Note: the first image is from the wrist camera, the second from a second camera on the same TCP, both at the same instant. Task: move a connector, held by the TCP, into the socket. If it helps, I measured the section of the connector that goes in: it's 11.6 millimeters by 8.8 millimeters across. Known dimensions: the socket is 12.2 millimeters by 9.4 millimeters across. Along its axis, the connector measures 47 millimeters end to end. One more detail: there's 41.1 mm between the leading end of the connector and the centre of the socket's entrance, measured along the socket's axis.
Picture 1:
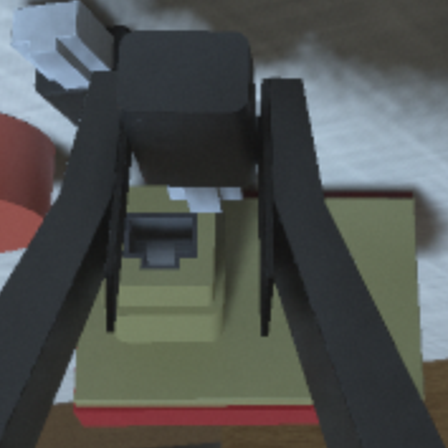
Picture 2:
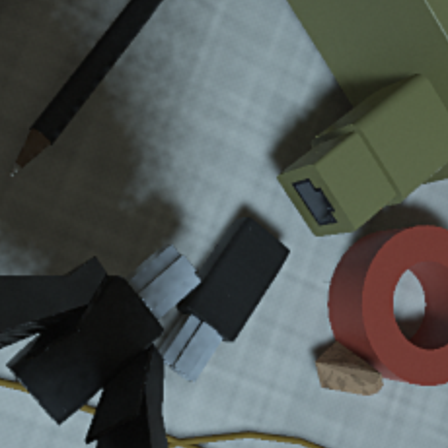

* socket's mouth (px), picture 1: [160, 235]
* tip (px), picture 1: [207, 180]
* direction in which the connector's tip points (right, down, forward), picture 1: [-0.01, 0.38, 0.92]
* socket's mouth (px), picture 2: [314, 202]
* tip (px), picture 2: [182, 263]
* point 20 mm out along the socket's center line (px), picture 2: [260, 245]
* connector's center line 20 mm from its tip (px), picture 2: [121, 316]
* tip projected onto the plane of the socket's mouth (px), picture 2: [300, 171]
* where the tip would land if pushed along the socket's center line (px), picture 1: [209, 249]

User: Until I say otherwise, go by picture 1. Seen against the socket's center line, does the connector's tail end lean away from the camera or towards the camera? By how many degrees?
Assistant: 1 degree towards

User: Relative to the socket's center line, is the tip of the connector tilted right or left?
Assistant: right

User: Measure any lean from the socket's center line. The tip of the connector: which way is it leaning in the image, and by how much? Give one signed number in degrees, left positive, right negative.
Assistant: -3°

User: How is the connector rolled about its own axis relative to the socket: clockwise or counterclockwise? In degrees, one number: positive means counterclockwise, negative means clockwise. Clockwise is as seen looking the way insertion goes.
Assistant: -1

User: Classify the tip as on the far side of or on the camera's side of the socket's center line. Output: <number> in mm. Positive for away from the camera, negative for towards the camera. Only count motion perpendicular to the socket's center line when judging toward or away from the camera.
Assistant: -4.0

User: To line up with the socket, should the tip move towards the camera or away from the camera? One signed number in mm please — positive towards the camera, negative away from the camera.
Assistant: -4.0

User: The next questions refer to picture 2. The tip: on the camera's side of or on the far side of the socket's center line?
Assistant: camera's side

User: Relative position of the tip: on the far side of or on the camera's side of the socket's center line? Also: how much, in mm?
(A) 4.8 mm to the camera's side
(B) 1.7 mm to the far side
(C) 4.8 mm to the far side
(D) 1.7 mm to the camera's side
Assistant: A

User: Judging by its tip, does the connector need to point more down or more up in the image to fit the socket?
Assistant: down

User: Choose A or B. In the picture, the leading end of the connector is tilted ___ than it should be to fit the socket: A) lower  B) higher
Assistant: B
